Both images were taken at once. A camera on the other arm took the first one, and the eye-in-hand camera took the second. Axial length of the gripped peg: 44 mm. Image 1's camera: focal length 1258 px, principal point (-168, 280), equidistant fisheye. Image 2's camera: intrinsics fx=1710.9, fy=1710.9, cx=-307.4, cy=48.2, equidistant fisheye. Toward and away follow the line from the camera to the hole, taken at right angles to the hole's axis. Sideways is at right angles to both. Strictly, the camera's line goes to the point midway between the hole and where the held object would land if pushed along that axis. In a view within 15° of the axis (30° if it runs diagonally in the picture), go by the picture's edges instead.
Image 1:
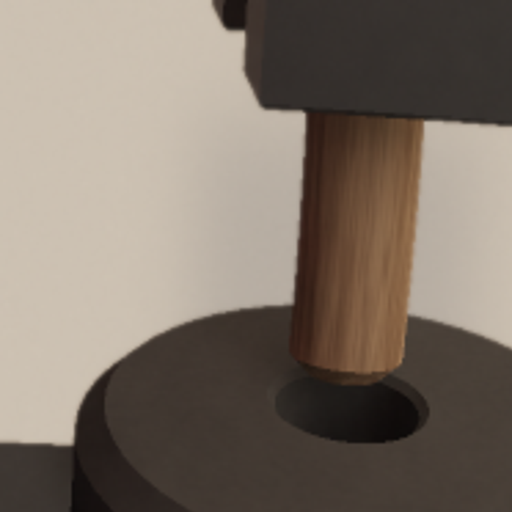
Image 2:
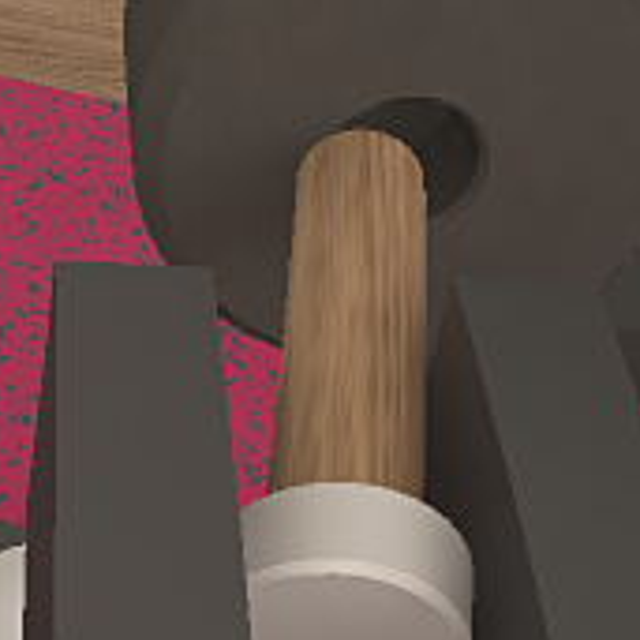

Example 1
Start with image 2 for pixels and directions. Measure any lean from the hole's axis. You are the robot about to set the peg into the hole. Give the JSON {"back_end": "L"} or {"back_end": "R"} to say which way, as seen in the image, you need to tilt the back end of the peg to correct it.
{"back_end": "R"}

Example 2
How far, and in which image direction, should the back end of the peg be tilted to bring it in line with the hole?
8° to the right

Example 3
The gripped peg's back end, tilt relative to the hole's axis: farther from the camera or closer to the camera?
Closer

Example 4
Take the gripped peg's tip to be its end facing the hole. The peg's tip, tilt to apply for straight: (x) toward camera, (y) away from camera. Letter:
x

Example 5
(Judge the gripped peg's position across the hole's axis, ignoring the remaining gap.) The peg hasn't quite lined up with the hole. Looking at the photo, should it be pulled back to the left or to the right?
It should be pulled back to the right.
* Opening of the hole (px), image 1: (348, 401)
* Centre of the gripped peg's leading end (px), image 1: (343, 373)
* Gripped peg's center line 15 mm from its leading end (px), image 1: (361, 178)
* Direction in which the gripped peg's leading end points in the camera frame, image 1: [0.00, 0.97, 0.24]
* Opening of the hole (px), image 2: (404, 169)
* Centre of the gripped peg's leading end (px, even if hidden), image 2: (360, 171)
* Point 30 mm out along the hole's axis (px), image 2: (481, 483)
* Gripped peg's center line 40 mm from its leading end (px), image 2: (335, 608)
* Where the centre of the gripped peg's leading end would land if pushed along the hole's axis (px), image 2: (359, 166)
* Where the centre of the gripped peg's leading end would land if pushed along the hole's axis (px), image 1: (342, 380)

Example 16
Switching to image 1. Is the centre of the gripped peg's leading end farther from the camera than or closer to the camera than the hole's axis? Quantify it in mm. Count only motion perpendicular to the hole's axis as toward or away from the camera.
Farther, 3 mm

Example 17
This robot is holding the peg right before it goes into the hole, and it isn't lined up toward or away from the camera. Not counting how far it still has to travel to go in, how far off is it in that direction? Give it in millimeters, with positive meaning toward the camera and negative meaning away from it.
-3 mm
